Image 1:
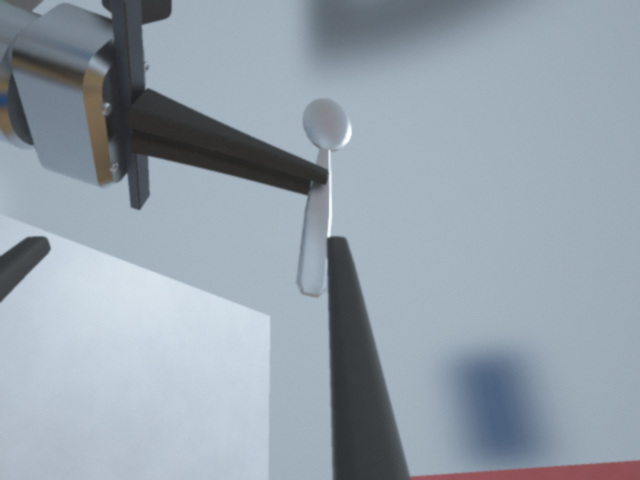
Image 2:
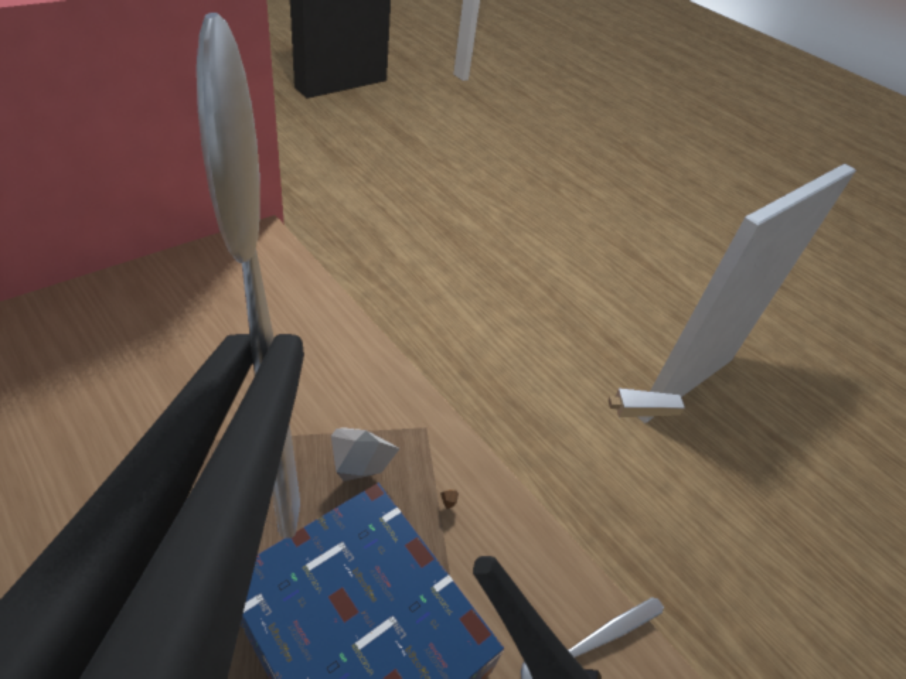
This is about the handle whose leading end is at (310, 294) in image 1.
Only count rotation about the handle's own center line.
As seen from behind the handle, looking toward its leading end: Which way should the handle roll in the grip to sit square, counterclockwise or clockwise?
clockwise

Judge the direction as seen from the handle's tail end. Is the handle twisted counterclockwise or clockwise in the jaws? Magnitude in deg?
4 deg counterclockwise

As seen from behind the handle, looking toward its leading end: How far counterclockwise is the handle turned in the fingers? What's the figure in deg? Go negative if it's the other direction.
+4
